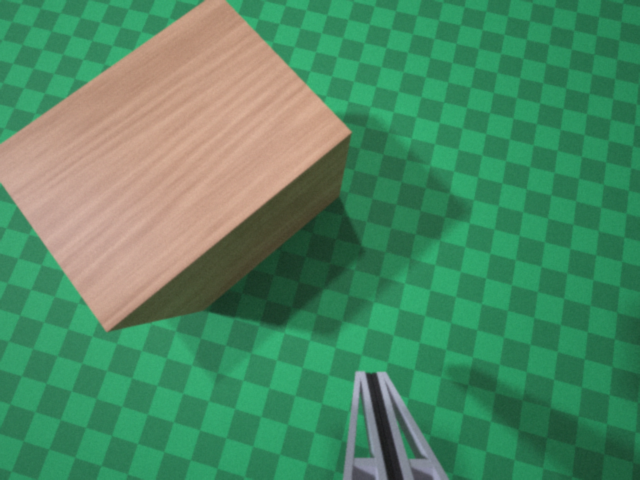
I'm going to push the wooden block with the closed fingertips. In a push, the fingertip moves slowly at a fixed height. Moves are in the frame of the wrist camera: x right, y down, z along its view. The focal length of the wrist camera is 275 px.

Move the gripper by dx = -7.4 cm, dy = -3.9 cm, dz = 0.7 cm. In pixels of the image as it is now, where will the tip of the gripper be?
[148, 252]

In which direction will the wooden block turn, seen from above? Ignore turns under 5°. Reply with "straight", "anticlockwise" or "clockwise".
clockwise

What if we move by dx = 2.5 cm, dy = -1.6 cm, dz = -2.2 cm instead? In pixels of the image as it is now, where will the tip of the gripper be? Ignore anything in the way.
[492, 354]

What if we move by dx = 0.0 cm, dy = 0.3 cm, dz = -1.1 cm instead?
[378, 409]
